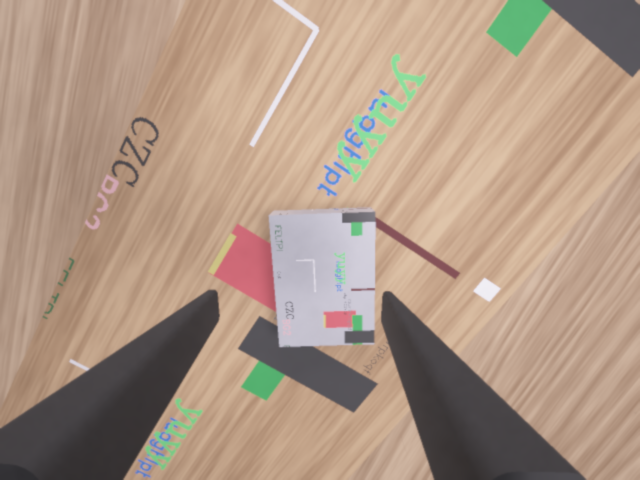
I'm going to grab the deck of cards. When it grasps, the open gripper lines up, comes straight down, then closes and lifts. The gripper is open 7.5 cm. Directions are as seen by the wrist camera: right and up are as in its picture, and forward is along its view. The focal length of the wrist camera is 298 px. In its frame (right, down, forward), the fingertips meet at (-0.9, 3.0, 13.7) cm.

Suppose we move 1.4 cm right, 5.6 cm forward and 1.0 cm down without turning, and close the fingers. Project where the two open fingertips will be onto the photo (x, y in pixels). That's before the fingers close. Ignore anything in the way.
(270, 301) and (385, 302)

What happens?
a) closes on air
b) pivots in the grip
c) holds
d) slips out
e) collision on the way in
a
